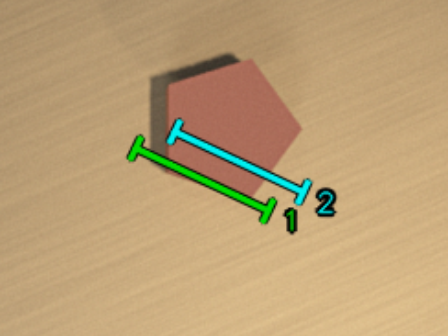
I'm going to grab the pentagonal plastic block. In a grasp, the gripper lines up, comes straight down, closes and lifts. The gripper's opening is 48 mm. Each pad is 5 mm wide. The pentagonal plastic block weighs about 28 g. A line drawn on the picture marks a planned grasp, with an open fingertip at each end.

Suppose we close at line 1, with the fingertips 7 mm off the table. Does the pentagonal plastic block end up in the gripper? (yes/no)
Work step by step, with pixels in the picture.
Open fingertips: (135, 148) and (268, 210)
Way in: clear.
The fingers overlap it by 16 mm from their tips.
Width at the pads: 30 mm
Once gripped, the pads press on it about 20° from head-on.
Weight: about 28 g
Center of mass: (225, 130), 18 mm horizontally from the middle of where it's gripped
The pads can hold that.
Answer: yes
